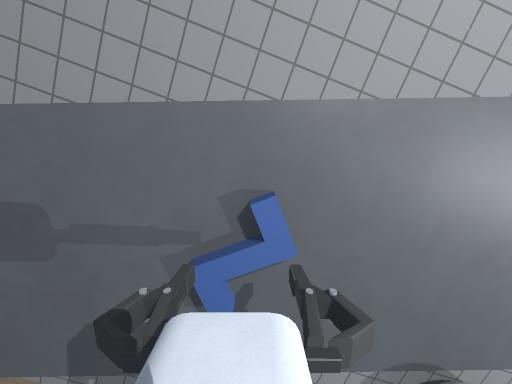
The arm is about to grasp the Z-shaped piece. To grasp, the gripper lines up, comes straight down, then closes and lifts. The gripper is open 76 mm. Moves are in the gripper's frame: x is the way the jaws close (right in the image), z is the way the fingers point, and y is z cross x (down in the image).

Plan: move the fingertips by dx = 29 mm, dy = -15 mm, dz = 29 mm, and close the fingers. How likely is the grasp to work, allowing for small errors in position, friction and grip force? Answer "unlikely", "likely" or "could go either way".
unlikely
